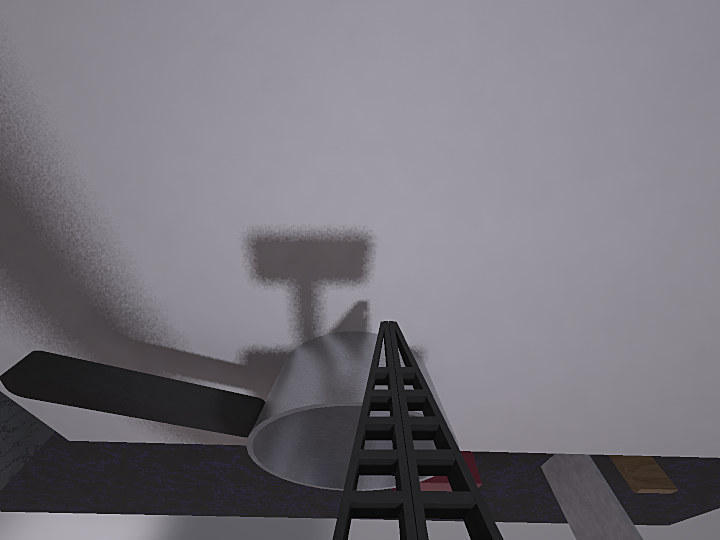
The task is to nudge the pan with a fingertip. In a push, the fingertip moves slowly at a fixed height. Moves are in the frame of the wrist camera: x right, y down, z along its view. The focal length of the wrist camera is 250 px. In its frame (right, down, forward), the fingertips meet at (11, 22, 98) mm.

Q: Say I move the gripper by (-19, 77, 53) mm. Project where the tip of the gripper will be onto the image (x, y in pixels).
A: (346, 433)

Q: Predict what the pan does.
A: It slides along with almost no turn.
